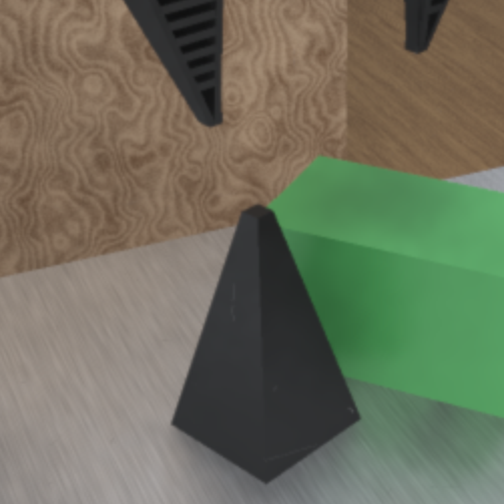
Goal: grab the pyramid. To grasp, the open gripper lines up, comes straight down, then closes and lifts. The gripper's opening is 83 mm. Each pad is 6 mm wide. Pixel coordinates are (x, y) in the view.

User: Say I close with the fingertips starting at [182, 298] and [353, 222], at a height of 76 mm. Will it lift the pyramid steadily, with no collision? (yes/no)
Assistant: yes
